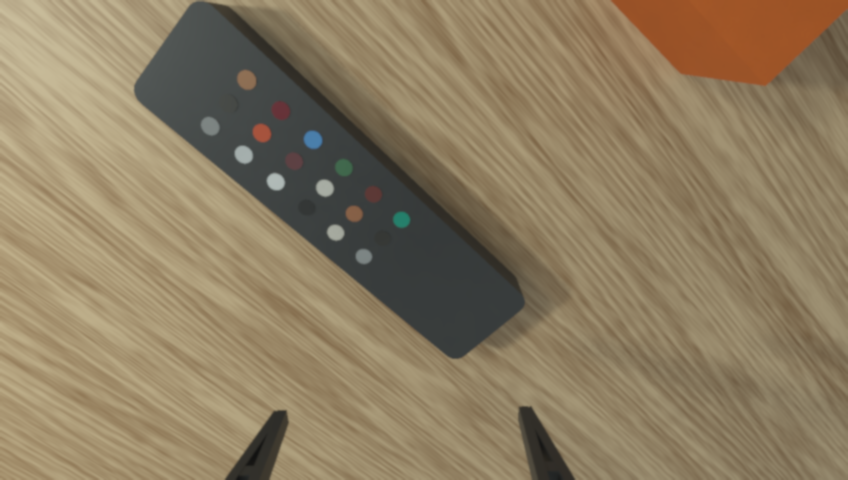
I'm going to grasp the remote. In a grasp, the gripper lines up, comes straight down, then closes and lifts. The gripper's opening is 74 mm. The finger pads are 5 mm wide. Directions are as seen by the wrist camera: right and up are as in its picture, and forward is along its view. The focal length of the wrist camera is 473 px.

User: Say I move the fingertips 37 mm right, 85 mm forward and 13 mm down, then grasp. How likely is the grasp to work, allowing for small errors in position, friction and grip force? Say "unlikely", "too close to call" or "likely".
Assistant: unlikely
